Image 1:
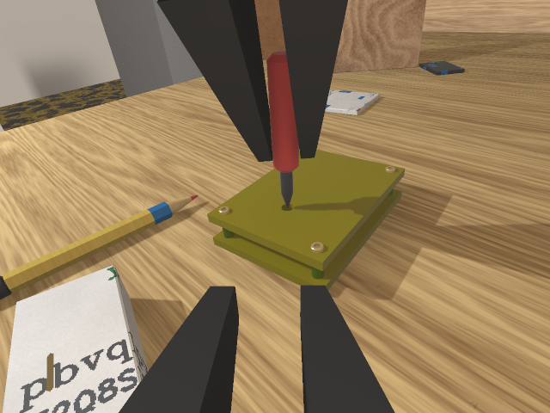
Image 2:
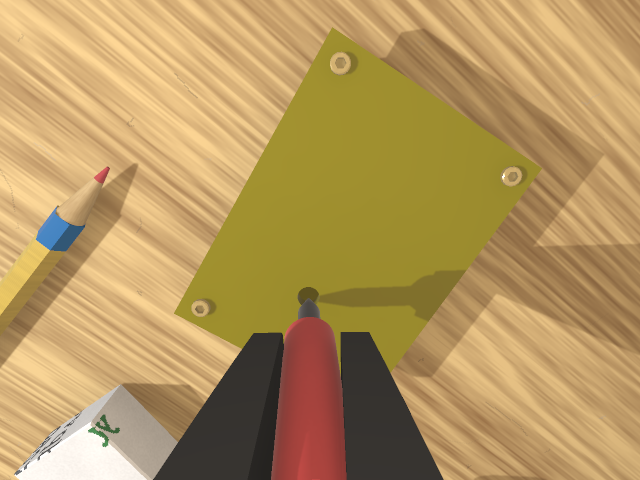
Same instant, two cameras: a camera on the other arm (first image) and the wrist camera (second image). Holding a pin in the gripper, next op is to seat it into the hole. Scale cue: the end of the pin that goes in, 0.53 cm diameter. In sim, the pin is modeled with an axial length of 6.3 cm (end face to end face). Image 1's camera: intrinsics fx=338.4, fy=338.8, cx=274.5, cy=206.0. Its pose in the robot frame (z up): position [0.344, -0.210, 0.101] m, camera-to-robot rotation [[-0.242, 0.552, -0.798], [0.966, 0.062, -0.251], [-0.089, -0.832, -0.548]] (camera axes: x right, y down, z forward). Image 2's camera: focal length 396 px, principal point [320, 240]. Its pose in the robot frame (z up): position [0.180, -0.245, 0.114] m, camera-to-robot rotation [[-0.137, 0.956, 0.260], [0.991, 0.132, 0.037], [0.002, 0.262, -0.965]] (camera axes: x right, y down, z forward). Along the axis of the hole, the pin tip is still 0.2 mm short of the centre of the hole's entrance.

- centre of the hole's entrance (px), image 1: [287, 207]
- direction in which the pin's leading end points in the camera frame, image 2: [-0.04, -0.26, 0.96]
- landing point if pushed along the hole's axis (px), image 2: [308, 299]
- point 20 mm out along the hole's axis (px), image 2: [306, 334]
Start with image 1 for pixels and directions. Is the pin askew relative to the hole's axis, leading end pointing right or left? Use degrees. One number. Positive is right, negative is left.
-2
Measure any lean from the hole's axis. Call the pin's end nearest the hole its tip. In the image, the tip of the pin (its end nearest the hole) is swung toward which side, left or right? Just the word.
left
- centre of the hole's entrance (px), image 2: [308, 297]
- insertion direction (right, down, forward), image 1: [0.09, 0.83, 0.55]
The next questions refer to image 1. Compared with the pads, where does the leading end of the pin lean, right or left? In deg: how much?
left, 4°
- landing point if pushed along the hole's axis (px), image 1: [287, 207]
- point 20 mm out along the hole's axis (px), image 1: [284, 166]
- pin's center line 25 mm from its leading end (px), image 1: [285, 156]
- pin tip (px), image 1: [287, 207]
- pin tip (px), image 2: [308, 299]
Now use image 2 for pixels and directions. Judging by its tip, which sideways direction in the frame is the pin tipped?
Left
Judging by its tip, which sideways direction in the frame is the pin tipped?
Left
